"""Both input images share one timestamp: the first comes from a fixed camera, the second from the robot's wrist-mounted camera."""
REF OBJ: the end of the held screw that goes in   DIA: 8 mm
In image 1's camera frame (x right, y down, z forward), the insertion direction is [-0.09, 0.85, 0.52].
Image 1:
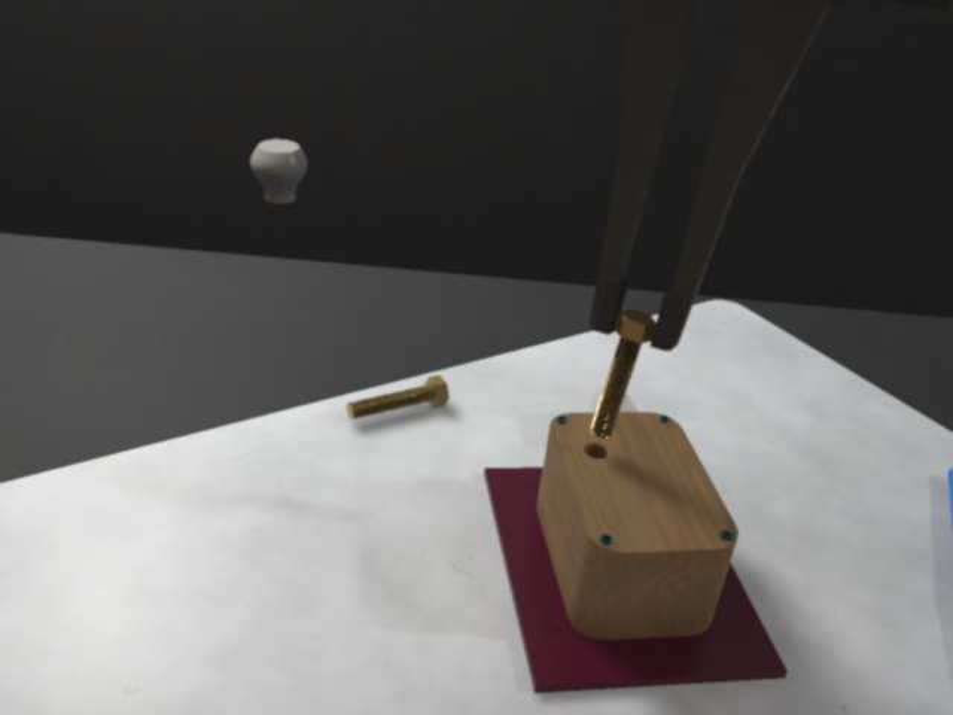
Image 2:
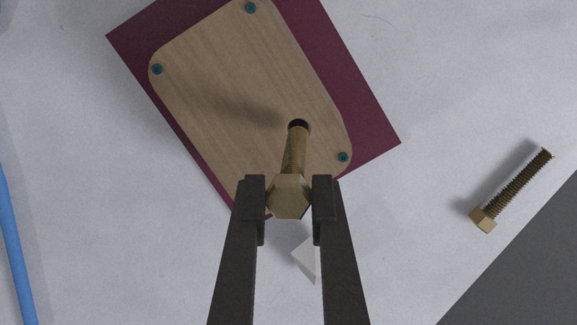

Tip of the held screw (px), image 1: [600, 433]
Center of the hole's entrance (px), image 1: [596, 450]
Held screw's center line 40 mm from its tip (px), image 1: [633, 332]
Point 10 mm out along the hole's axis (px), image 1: [601, 428]
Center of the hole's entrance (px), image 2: [298, 129]
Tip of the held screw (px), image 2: [298, 135]
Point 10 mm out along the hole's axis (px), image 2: [298, 137]
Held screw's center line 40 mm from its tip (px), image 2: [289, 192]
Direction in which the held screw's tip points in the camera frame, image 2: [0.08, -0.47, 0.88]
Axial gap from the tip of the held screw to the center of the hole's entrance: 7.7 mm
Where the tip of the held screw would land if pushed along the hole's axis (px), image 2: [297, 129]
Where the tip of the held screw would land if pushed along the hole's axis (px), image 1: [597, 450]

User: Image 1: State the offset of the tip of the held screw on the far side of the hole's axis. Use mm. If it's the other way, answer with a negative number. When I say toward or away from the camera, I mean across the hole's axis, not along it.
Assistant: 0.0

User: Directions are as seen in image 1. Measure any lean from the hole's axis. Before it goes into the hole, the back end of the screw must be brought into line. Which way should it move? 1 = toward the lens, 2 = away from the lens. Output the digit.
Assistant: 1

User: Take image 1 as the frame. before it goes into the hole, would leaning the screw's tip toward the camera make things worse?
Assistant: yes

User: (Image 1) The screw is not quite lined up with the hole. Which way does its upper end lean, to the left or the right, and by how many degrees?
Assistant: To the right, 6°

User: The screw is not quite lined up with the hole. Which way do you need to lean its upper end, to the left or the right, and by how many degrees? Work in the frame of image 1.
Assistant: To the left, 6°

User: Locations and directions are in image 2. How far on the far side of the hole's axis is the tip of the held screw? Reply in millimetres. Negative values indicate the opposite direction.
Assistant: 0.0
